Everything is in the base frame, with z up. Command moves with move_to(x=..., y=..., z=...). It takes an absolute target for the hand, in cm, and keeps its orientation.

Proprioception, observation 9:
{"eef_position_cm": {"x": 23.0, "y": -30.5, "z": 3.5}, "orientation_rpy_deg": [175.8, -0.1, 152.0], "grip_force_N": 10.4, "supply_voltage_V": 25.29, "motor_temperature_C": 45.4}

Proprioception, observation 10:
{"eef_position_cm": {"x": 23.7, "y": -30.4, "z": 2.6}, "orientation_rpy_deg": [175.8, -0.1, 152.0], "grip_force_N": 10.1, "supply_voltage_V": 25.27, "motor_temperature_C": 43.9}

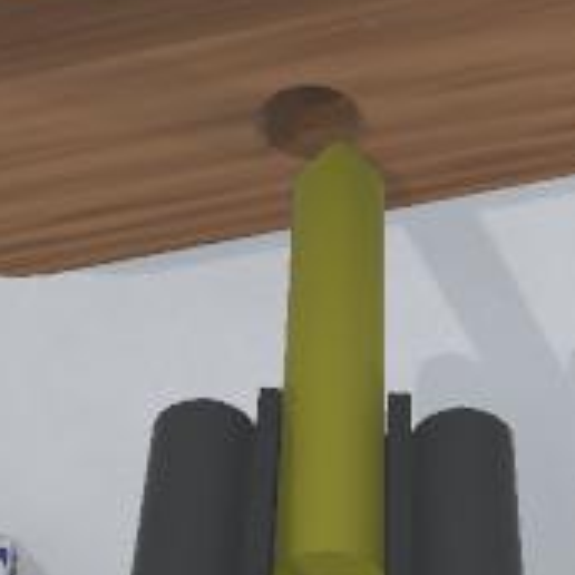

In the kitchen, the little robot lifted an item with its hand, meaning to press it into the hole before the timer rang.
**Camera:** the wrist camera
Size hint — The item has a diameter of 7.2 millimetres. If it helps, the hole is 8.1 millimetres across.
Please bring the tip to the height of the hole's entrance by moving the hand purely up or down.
move_to(x=23.7, y=-30.4, z=2.6)

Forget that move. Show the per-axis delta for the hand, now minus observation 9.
{"x": 0.7, "y": 0.1, "z": -0.9}

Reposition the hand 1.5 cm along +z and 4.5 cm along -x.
move_to(x=19.2, y=-30.4, z=4.1)
